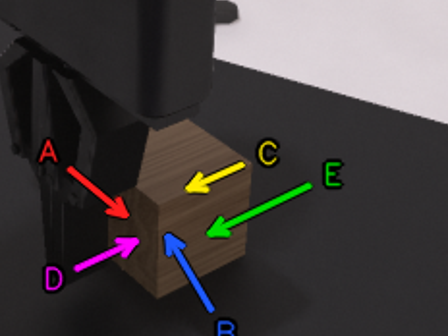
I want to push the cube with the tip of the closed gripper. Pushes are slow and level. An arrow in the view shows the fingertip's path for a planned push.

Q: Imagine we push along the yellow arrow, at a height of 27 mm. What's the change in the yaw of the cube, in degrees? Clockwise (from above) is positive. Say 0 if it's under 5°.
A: 0
